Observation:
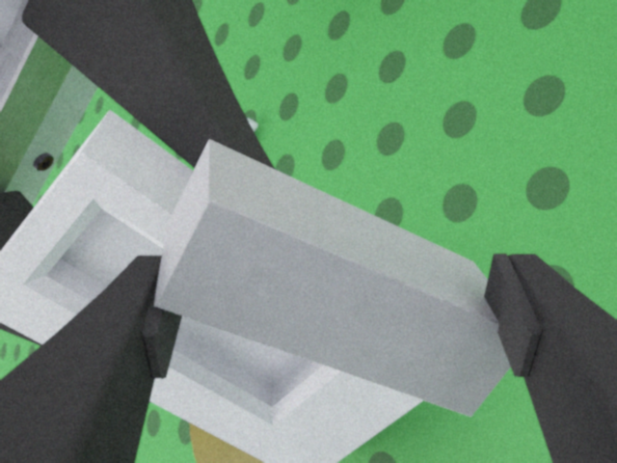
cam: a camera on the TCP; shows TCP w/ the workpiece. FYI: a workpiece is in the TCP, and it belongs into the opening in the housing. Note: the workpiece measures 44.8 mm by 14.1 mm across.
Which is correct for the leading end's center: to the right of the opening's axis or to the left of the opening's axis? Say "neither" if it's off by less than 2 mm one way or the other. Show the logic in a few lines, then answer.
Leading end at (328, 244), opening at (195, 327)
Gap along the axis ≈ 2.1 mm
Pushed straight in, it lands at (327, 236)
Its miss has a component of 126.6 px to the right
Scale that way ≈ 6.36 px/mm
Offset = 126.6 / 6.36 = 19.9 mm
=> Right

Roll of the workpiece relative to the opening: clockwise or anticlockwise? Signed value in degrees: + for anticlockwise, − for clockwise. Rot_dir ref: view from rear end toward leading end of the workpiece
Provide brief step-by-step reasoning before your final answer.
Across its leading end, its midline runs from (305, 282) to (352, 205)
Matched to the opening, that would run from (297, 277) to (361, 210)
So it's rolled about 13° anticlockwise
=> +13

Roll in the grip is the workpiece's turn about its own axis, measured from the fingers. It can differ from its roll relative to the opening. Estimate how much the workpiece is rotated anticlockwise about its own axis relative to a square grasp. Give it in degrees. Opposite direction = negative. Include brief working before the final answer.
Across its leading end, its midline runs from (305, 282) to (352, 205)
Square in the fingers, that would run from (328, 285) to (329, 201)
So it's rolled about 29° clockwise
=> -29

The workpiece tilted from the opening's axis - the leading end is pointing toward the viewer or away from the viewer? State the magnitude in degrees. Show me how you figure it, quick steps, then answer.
Leading end at (328, 244)
20 mm back along its center line: (358, 323)
If it were straight, that would be at (339, 337)
The difference has a component of 13.5 px toward the viewer
At about 6.48 px/mm, that's 13.5 / 6.48 = 2.1 mm
Its rear end leans asin(2.1 / 20) = 6° that way, so its leading end points away from the viewer
=> Away, 6°

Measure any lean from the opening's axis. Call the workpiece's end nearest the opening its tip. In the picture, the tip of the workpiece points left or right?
left

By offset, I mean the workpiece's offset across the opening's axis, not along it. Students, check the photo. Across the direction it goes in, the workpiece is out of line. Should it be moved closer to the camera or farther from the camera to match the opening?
Farther

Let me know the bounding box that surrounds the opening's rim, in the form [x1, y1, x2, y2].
[41, 215, 332, 415]

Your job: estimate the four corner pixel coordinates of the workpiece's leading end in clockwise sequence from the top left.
(209, 138), (472, 261), (424, 329), (166, 226)

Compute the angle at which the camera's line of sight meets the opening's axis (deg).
42°

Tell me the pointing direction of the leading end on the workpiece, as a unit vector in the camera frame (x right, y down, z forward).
[-0.15, -0.44, 0.88]

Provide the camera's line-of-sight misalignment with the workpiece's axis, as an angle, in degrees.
30°
